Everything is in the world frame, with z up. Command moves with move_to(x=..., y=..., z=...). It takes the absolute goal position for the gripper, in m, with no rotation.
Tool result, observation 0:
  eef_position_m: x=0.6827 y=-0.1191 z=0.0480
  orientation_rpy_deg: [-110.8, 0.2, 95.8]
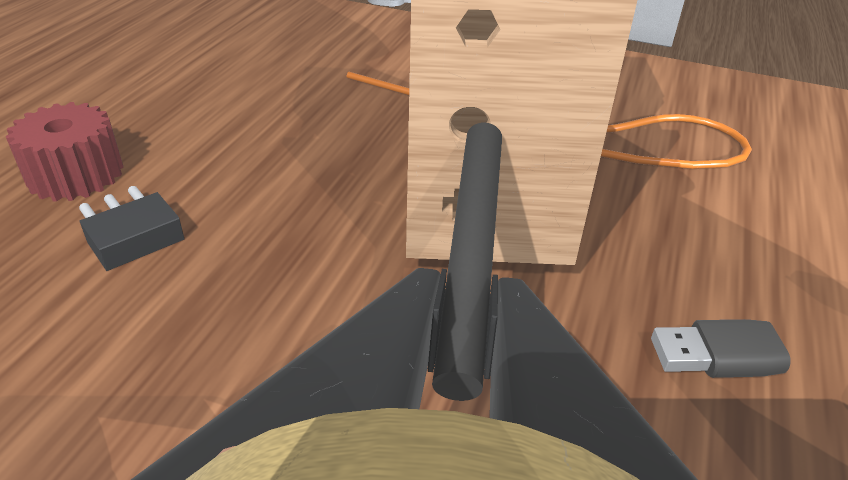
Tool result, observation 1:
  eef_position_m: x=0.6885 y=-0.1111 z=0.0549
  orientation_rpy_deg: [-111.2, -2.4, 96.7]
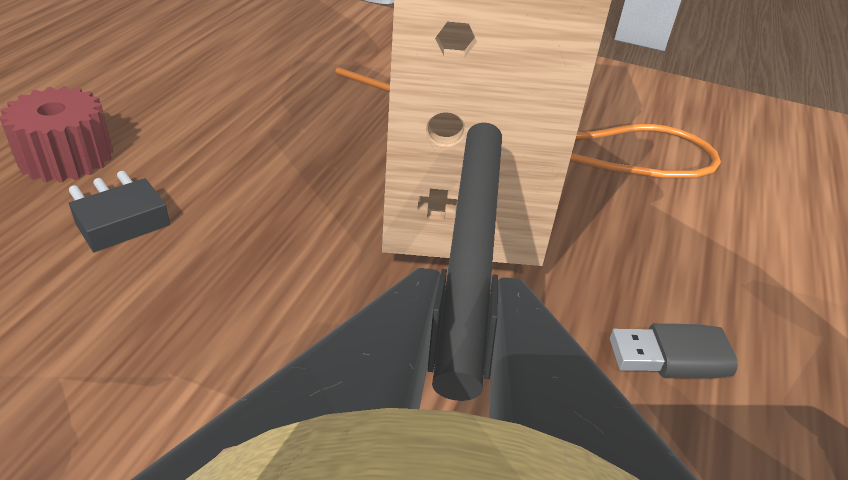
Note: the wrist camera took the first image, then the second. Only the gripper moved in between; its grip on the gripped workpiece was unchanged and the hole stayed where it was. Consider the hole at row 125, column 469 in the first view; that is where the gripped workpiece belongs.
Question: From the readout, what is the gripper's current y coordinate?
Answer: -0.1111 m
